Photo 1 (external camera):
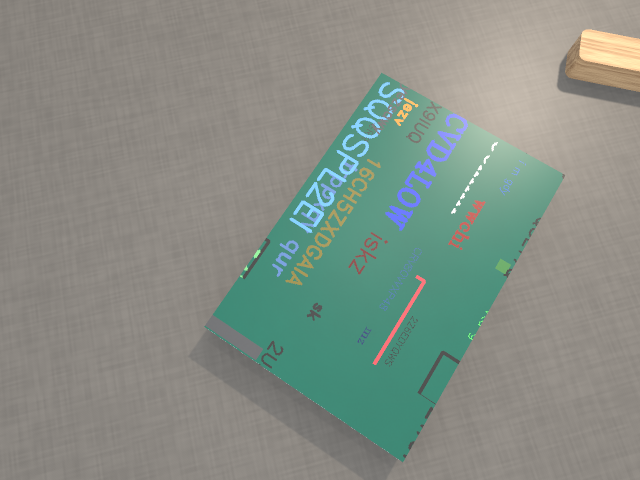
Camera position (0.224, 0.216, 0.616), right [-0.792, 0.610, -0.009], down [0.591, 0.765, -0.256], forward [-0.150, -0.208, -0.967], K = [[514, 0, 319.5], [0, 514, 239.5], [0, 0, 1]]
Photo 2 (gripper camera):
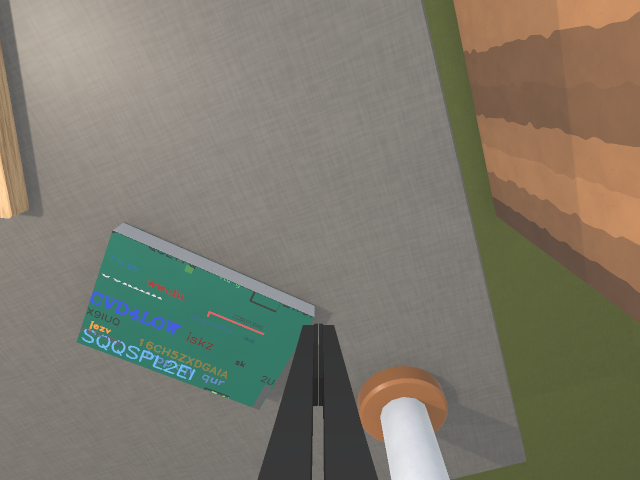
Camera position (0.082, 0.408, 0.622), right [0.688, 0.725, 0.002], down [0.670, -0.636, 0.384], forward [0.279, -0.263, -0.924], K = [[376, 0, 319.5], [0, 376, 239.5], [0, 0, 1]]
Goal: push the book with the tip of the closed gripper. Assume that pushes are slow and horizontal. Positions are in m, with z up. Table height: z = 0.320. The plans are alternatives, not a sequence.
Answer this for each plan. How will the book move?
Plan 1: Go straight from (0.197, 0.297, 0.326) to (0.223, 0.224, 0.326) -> It slides, and turns clockwise by about 20° (seen from above).
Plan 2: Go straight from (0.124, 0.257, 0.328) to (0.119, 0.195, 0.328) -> It slides, and turns counterclockwise by about 20° (seen from above).
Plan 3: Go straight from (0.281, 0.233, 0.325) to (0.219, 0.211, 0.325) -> It slides along with almost no turn.
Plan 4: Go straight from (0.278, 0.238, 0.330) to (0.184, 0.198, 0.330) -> It slides along with almost no turn.
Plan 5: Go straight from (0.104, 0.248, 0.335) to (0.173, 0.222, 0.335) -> It slides, and turns clockwise by about 20° (seen from above).
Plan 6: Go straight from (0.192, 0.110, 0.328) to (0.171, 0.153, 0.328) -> It slides along with almost no turn.
